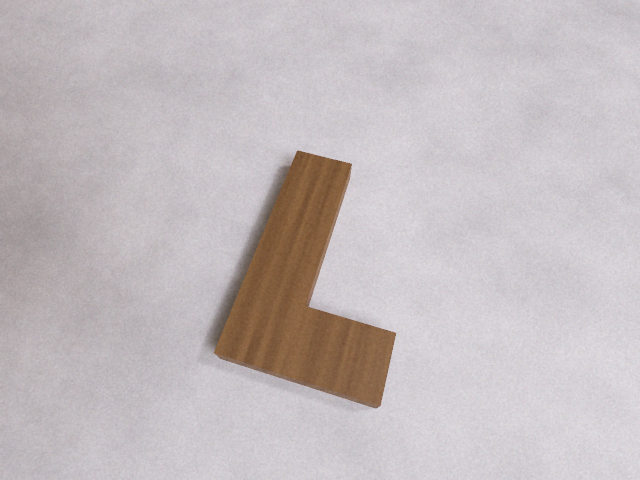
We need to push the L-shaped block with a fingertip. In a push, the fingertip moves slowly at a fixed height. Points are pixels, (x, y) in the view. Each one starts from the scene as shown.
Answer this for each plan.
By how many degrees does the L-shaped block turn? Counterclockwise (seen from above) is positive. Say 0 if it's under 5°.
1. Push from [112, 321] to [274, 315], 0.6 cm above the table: 22
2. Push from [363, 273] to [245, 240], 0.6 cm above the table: 43
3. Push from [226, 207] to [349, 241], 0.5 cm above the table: -43
